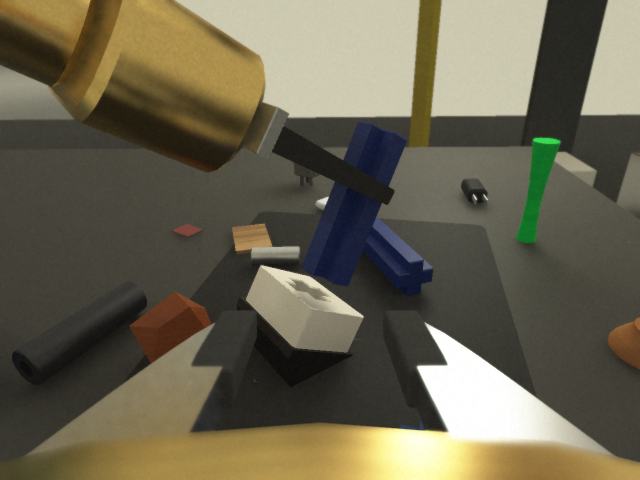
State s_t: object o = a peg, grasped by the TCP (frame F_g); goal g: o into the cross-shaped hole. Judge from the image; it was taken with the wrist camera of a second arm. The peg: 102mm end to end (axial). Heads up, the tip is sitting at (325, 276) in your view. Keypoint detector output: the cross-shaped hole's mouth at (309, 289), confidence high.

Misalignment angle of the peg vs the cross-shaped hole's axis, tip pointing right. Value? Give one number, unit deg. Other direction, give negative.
3
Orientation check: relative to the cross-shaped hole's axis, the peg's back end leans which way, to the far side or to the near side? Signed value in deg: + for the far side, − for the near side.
1
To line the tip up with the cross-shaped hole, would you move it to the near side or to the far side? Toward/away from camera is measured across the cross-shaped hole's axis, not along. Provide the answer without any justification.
far side
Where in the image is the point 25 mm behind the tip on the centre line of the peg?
(338, 241)
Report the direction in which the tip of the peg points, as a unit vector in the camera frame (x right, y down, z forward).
[-0.36, 0.92, 0.11]
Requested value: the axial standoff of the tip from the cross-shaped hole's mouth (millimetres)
17 mm
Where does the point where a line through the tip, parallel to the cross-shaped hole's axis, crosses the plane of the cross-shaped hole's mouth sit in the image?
(314, 299)
